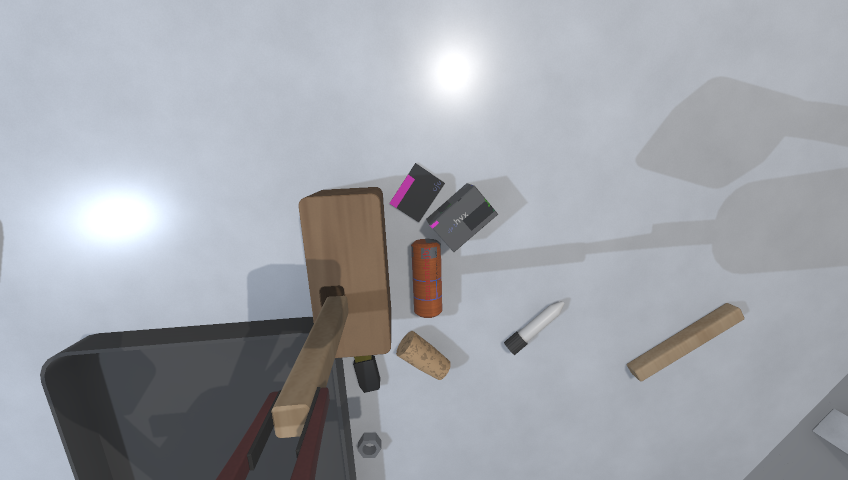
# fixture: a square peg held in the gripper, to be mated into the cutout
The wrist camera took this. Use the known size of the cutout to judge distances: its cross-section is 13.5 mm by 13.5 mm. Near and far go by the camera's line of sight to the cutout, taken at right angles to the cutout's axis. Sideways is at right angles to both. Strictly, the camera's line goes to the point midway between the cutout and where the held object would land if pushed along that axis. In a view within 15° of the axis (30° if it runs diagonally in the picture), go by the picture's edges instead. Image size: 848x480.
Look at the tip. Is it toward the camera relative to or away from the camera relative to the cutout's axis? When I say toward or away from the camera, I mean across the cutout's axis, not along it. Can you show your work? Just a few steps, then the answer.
Tip at [337, 305], cutout at [332, 297]
Gap along the axis ≈ 0.2 mm
Pushed straight in, it lands at [337, 305]
Its miss has a component of 5.4 px away from the camera
Scale that way ≈ 1.63 px/mm
Offset = 5.4 / 1.63 = 3.3 mm
Answer: Away
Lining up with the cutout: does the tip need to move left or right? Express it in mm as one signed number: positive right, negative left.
-4.3
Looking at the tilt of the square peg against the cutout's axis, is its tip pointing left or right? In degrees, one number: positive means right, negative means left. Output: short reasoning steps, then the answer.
Tip at [337, 305]
50 mm back along its center line: [319, 353]
If it were straight, that would be at [319, 353]
The difference has a component of 0.3 px left
At about 2.33 px/mm, that's 0.3 / 2.33 = 0.1 mm
Its rear end leans asin(0.1 / 50) = 0° that way
Answer: 0
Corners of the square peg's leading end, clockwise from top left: [327, 297], [346, 296], [347, 313], [329, 314]
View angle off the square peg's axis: 25 deg
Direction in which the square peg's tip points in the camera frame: [-0.07, -0.23, 0.97]
